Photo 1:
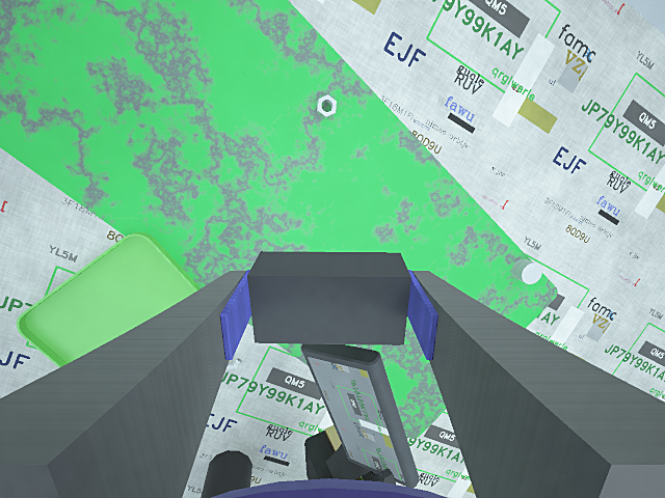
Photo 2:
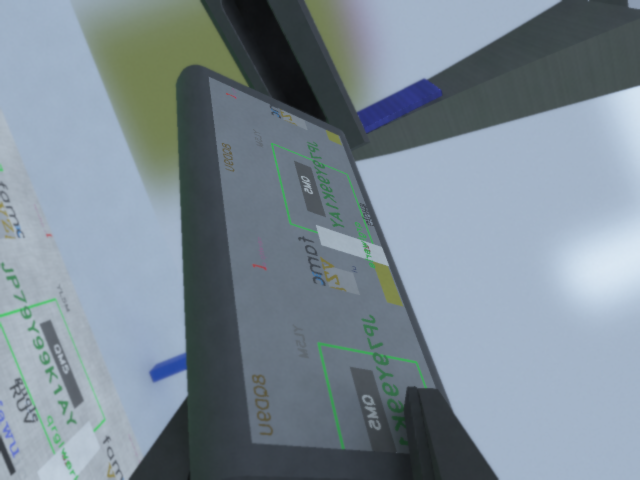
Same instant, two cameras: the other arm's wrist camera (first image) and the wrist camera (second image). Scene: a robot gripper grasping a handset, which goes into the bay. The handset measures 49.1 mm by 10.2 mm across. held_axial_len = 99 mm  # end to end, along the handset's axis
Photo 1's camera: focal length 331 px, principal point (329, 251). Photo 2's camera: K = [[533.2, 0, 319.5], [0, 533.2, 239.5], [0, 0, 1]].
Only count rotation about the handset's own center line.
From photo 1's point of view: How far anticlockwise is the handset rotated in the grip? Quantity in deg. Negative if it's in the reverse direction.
33
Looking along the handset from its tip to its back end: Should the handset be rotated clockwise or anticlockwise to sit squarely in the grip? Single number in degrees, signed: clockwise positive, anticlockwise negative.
33
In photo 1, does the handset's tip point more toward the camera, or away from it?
Toward
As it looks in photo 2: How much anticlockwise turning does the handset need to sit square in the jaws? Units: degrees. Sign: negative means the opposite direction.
33
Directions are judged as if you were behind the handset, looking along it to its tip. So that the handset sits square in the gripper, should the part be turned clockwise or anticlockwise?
Anticlockwise
